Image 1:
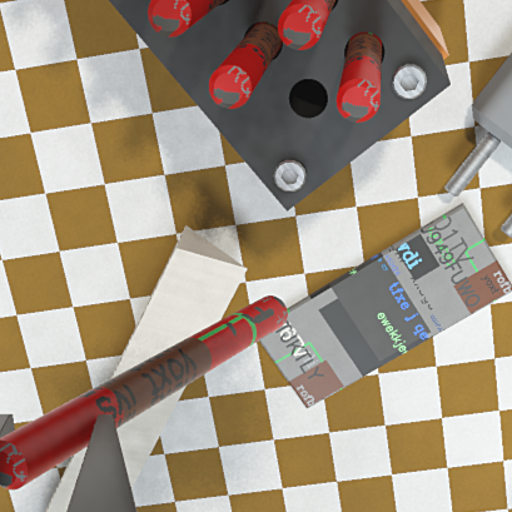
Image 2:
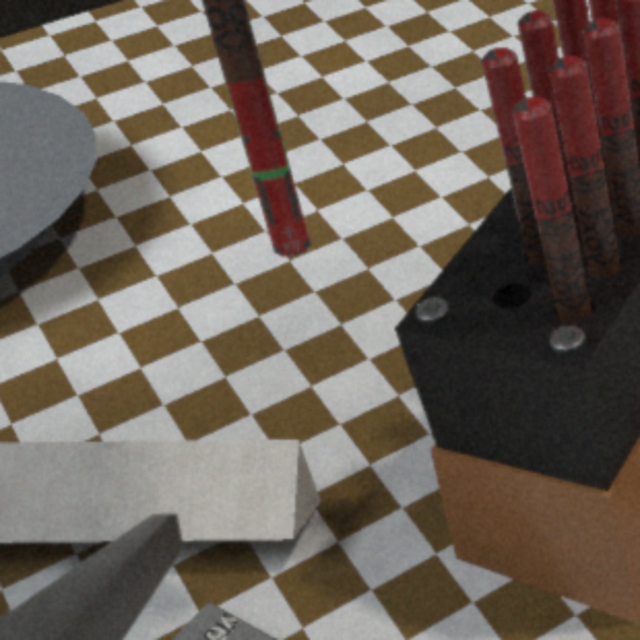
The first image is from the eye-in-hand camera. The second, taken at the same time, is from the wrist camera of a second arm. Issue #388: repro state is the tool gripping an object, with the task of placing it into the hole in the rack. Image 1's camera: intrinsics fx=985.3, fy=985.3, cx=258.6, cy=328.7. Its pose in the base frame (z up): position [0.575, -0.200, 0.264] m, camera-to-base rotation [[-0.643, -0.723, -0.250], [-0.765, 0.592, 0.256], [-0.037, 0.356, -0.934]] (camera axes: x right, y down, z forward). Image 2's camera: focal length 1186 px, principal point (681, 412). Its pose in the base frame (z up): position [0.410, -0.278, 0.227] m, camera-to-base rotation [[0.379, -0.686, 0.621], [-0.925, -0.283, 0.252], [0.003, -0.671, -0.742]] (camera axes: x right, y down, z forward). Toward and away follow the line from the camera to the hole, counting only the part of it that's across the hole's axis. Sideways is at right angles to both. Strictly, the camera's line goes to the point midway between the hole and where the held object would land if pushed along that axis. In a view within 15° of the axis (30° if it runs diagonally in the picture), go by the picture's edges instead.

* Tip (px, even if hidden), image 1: (274, 311)
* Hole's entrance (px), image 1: (308, 98)
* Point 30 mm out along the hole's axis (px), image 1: (294, 136)
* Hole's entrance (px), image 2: (511, 296)
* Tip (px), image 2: (294, 253)
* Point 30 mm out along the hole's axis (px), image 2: (477, 163)
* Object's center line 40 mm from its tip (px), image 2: (226, 11)
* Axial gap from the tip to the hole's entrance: 22.9 mm
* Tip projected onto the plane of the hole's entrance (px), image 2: (334, 350)
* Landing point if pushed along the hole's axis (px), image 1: (285, 266)
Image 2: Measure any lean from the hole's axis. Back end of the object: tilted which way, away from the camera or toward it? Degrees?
Away from the camera, 20°
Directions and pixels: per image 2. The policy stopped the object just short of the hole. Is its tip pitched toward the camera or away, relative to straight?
Its tip is pitched toward the camera.
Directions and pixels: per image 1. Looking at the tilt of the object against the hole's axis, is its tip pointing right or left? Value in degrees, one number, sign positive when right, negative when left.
21
